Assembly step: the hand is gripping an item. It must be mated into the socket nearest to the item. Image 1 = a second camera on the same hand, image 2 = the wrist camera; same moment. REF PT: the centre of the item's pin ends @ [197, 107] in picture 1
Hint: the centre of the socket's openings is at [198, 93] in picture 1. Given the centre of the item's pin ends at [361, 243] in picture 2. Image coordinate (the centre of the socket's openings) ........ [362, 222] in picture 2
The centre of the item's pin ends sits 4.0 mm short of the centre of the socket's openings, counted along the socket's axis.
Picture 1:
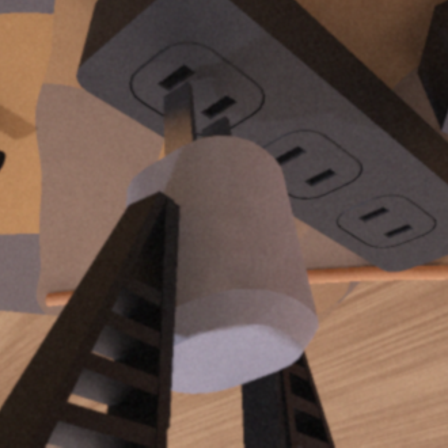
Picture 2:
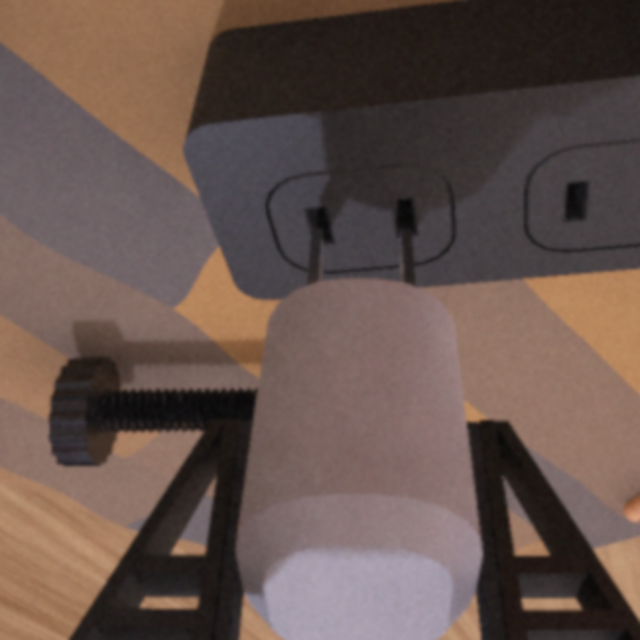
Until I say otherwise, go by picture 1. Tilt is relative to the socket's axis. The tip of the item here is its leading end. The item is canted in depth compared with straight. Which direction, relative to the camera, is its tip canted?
Away from the camera
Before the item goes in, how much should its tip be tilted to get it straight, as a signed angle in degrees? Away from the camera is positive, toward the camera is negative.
-5°
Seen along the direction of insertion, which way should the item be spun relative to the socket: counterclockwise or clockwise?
It should be spun counterclockwise.
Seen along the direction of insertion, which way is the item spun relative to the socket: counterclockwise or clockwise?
It's spun clockwise.
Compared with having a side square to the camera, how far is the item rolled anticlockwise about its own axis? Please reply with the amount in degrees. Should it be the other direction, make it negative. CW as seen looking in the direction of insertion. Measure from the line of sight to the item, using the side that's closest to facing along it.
34
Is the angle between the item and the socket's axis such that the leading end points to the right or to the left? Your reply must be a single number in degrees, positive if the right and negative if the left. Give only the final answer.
-5
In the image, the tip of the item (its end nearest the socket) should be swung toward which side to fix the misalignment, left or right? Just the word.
right
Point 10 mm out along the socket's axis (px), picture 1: [197, 129]
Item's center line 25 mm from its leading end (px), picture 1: [206, 206]
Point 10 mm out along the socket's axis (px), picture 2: [362, 274]
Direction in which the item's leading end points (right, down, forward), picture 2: [0.02, -0.61, 0.80]
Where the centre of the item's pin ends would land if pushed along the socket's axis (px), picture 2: [361, 223]
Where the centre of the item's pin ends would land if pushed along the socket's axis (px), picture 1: [197, 93]
